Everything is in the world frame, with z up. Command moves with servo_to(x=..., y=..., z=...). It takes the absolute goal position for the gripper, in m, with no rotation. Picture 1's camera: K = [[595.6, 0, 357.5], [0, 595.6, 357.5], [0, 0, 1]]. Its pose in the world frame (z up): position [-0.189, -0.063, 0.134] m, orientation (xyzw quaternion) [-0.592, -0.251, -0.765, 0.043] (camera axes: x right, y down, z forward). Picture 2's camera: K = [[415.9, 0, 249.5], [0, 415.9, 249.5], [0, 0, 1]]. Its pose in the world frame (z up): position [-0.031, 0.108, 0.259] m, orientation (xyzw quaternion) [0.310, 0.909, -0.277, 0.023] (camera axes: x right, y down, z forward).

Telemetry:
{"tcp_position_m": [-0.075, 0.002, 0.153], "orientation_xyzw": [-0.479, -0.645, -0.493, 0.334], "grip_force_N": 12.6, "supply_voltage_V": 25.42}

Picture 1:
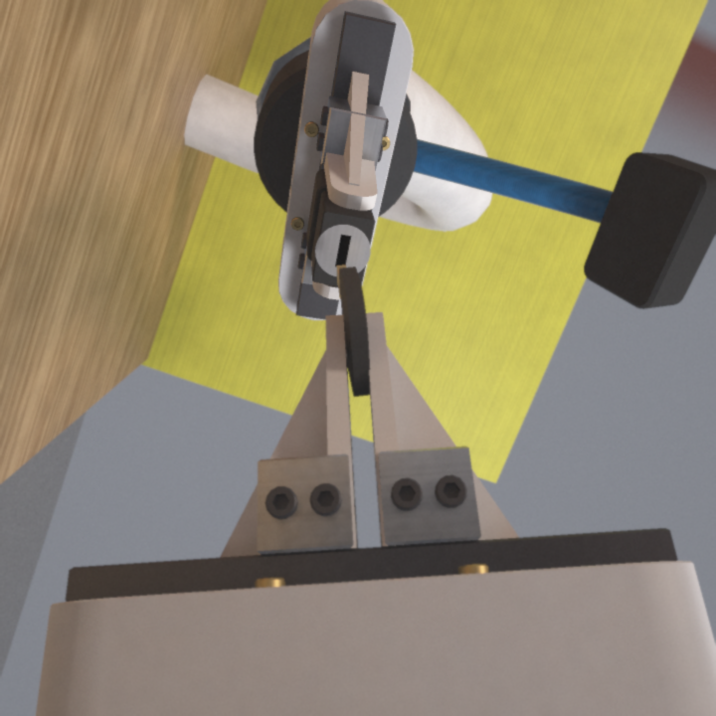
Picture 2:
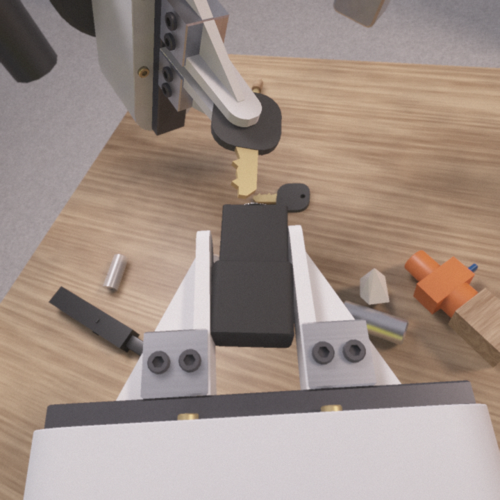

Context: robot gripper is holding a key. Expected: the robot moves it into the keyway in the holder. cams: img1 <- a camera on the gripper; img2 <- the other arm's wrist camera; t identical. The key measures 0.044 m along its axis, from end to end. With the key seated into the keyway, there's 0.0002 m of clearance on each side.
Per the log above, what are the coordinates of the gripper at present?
[-0.075, 0.002, 0.153]
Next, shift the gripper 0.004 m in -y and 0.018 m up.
servo_to(x=-0.075, y=-0.002, z=0.171)
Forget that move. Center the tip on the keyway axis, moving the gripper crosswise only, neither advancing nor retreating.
servo_to(x=-0.079, y=0.005, z=0.152)
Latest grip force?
12.6 N
